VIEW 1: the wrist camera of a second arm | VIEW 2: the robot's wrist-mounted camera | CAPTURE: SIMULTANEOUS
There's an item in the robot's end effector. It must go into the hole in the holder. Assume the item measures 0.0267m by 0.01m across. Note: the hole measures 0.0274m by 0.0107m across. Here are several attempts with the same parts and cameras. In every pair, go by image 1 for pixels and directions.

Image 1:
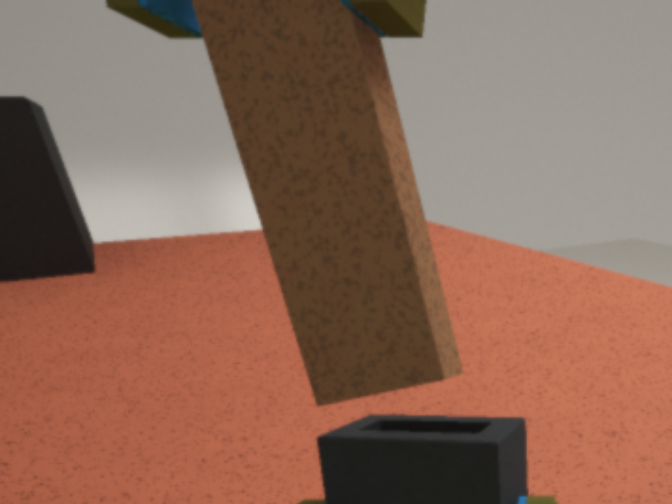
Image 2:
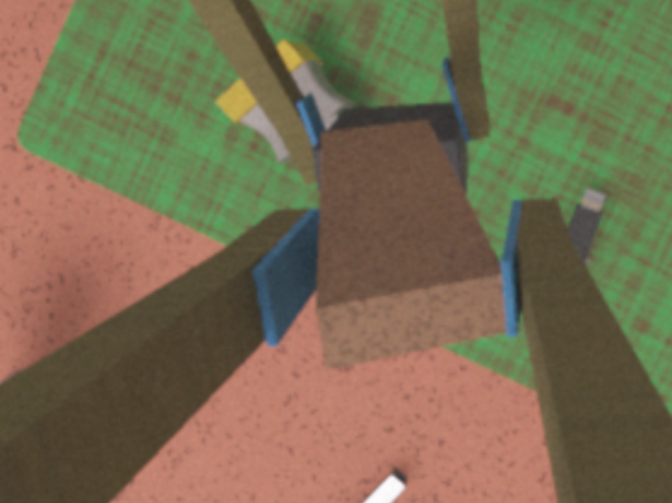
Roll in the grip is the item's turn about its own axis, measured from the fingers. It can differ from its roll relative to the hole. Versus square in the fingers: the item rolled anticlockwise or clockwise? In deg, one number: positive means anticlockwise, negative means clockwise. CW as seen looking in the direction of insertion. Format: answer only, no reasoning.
0

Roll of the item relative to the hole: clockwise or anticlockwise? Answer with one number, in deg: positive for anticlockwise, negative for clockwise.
0

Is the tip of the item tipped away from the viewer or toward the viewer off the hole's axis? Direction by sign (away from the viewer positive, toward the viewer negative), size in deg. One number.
-6

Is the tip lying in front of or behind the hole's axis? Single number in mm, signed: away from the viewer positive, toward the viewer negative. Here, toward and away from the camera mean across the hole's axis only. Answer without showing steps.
-13

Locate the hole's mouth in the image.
[426, 426]

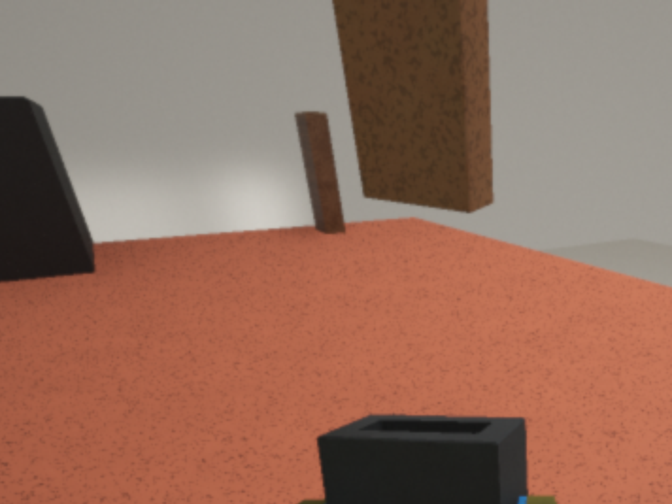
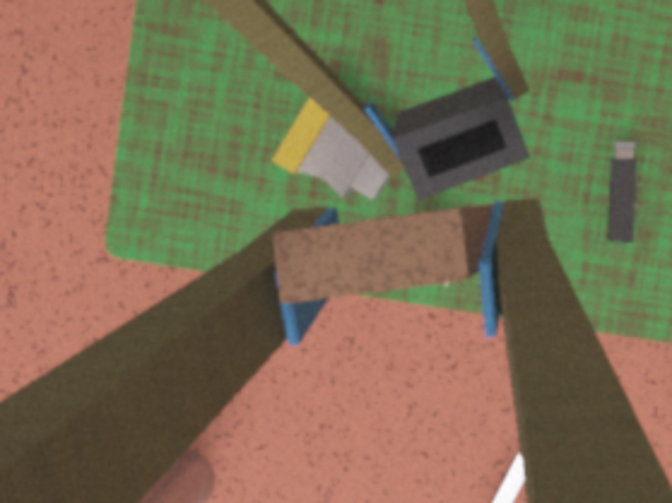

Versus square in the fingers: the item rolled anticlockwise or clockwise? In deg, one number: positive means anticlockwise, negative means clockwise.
+5

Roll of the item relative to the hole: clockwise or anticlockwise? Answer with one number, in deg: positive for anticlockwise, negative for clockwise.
-13

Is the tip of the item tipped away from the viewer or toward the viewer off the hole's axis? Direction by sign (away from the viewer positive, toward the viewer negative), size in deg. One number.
+21

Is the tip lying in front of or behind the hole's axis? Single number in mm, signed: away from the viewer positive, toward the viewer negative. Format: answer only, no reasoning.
+9

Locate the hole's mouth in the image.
[426, 426]
